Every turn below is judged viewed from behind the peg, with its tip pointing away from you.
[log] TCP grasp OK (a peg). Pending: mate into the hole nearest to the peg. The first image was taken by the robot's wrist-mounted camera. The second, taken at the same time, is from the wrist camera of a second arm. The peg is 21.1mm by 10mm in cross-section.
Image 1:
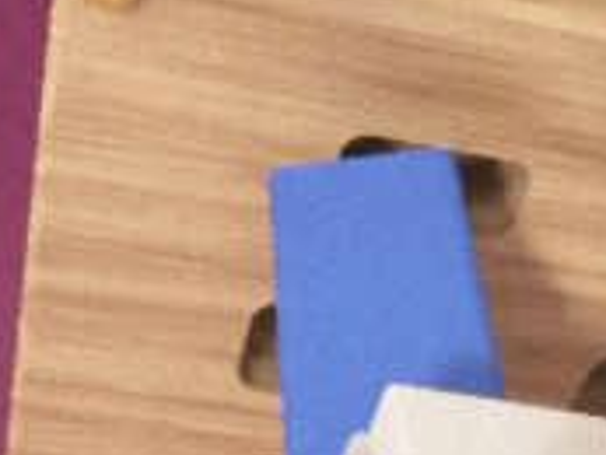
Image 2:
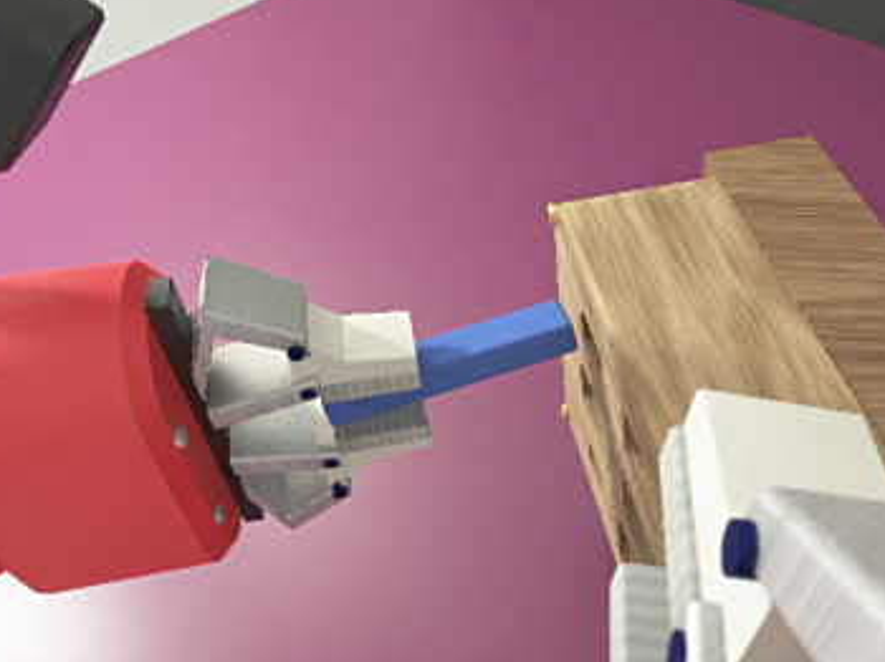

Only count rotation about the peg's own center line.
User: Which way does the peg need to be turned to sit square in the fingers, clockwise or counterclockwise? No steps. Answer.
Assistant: clockwise
